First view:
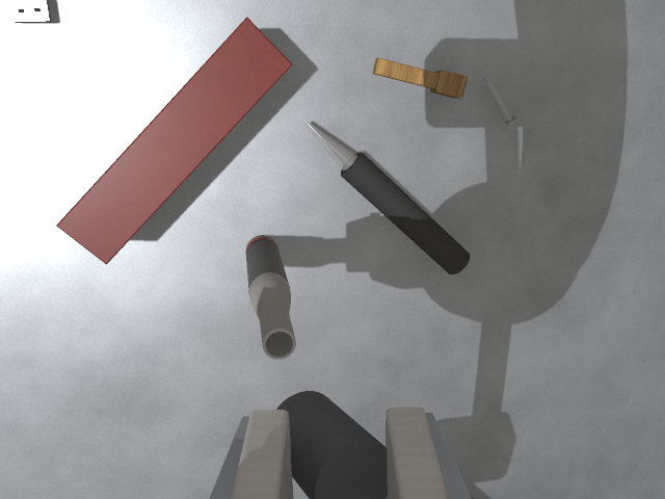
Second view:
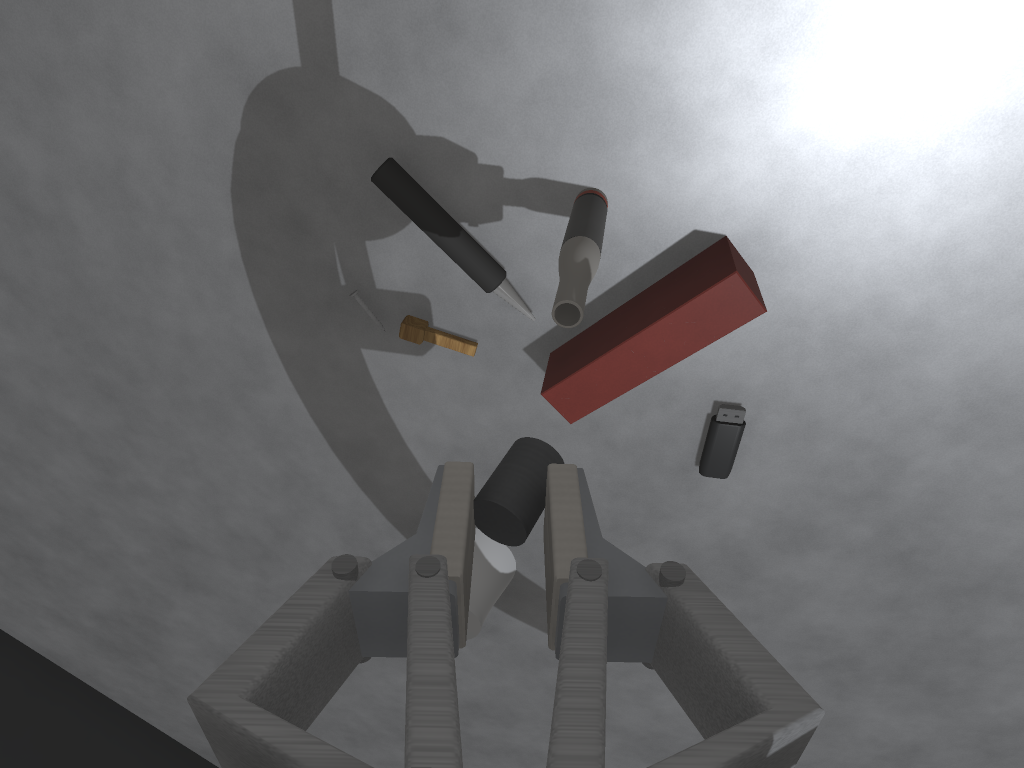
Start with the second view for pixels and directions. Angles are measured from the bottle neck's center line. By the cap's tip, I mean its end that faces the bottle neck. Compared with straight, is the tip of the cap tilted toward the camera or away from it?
The tip is tilted 7° toward the camera.
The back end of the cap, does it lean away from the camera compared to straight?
Yes
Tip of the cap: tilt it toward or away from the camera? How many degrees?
Away, 7°
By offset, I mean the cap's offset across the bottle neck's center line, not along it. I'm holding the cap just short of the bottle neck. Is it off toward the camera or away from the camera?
It's off away from the camera.
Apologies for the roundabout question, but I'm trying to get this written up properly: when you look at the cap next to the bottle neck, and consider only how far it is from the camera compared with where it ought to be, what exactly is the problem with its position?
It's too far from the camera
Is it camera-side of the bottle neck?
No.
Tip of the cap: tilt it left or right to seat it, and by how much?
Left by 16°
